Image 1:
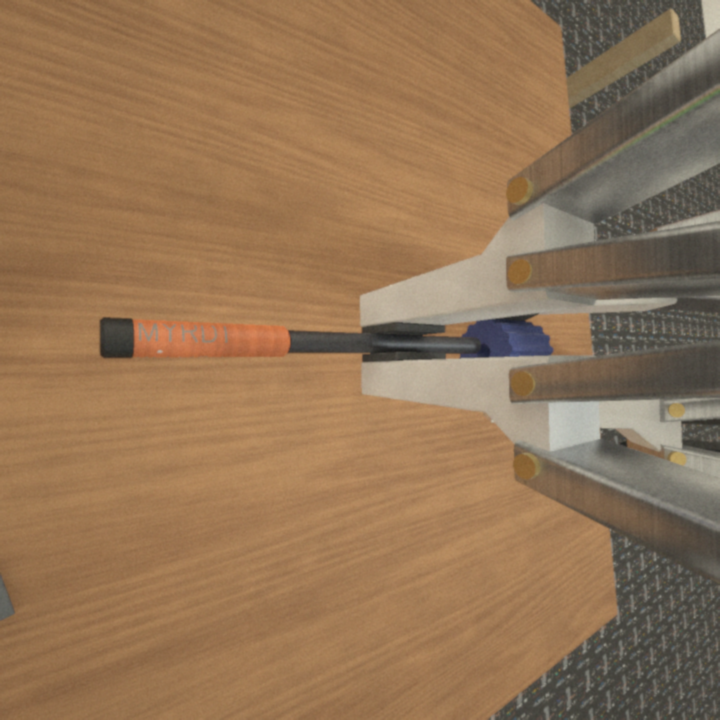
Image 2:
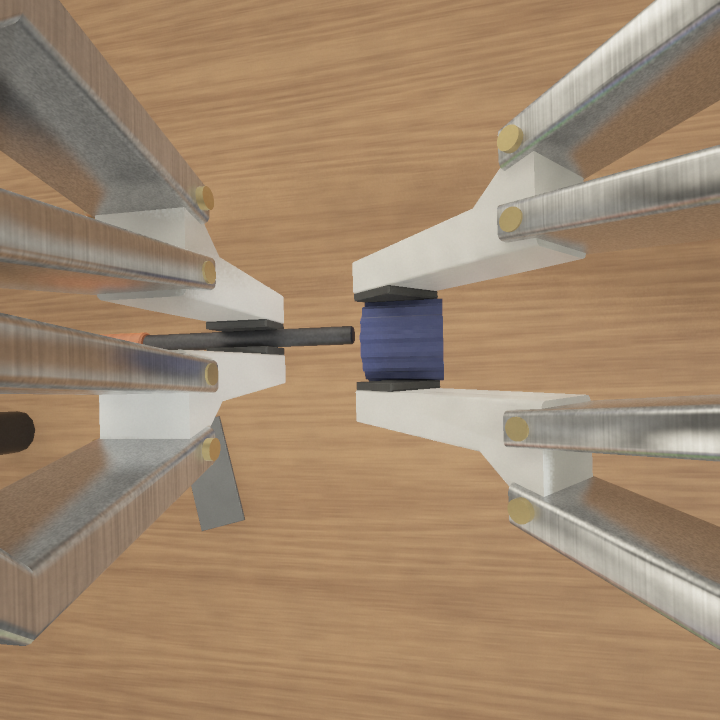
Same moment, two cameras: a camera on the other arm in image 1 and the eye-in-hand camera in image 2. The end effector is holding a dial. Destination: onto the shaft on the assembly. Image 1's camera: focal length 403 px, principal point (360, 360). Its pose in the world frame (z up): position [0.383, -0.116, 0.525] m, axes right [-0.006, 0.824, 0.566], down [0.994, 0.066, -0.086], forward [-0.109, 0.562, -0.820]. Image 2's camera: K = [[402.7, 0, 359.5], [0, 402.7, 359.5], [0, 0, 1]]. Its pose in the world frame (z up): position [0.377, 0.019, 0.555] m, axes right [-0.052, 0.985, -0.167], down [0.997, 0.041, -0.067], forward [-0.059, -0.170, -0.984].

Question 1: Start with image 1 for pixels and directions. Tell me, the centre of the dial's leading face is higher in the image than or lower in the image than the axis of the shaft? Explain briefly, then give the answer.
Leading end at (483, 352), shaft at (475, 345)
Gap along the axis ≈ 4.3 mm
Pushed straight on, it lands at (475, 352)
Its miss has a component of 6.5 px toward the bottom of the picture
Scale that way ≈ 2.89 px/mm
Offset = 6.5 / 2.89 = 2.2 mm
=> Lower

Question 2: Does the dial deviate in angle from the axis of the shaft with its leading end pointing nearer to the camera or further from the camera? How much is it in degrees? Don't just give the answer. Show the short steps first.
Leading end at (483, 352)
20 mm back along its center line: (519, 352)
If it were straight, that would be at (517, 352)
The difference has a component of 1.7 px nearer to the camera
At about 2.34 px/mm, that's 1.7 / 2.34 = 0.7 mm
Its back end leans asin(0.7 / 20) = 2° that way, so its leading end points further from the camera
=> Further, 2°
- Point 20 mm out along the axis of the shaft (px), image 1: (510, 346)
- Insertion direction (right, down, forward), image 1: [-0.82, 0.01, -0.57]
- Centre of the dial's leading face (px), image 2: (367, 341)
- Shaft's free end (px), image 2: (353, 335)
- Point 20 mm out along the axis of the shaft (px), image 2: (419, 332)
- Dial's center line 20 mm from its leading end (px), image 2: (433, 339)
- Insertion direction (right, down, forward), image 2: [-0.99, 0.03, 0.17]
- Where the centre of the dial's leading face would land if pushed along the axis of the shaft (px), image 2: (353, 342)

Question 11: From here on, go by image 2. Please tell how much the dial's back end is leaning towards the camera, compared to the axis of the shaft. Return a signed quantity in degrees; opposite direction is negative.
2

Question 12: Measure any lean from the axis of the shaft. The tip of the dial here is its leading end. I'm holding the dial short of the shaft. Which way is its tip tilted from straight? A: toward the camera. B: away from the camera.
B
